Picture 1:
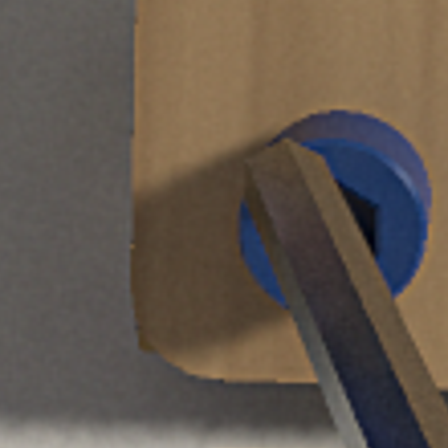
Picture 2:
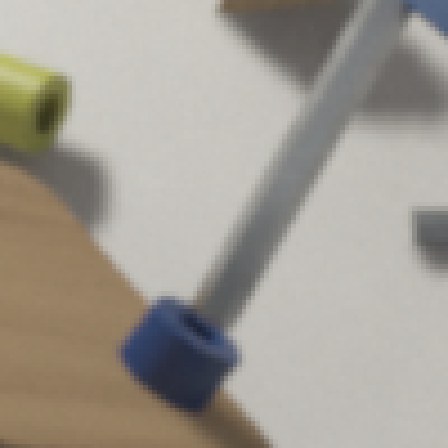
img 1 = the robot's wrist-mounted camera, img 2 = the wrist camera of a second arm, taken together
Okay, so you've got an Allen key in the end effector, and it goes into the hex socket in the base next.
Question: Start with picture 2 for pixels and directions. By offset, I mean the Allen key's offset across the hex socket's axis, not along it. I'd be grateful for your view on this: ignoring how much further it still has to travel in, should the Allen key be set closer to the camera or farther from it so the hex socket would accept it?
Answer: farther

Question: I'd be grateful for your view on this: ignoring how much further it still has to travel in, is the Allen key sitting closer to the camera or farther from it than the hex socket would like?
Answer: closer

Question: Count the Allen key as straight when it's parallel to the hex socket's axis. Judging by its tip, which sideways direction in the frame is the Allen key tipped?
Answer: Right

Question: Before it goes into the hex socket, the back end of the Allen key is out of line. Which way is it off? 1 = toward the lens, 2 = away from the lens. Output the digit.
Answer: 2

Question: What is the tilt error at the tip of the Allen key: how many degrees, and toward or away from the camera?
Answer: 16° toward the camera
